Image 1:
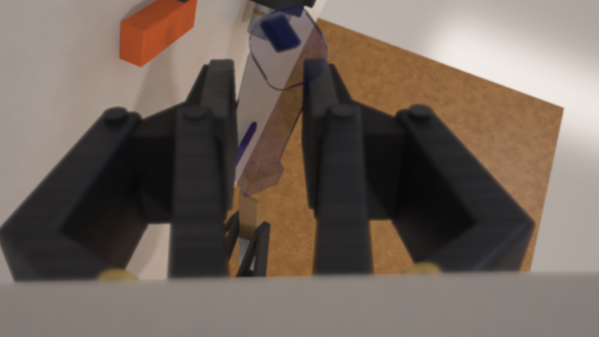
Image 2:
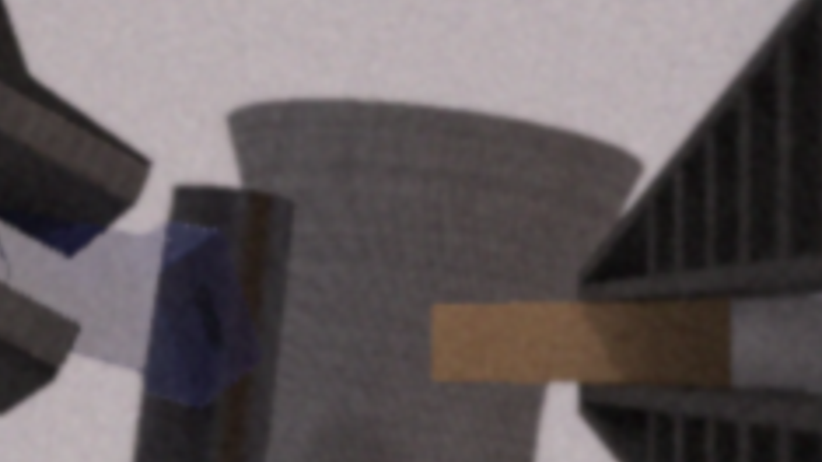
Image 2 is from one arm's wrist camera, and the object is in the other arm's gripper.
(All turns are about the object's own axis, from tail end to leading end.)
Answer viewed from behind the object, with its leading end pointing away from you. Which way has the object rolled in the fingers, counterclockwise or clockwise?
Counterclockwise

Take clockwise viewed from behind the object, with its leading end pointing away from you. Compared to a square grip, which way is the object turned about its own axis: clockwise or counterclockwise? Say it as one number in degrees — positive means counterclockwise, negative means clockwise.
27
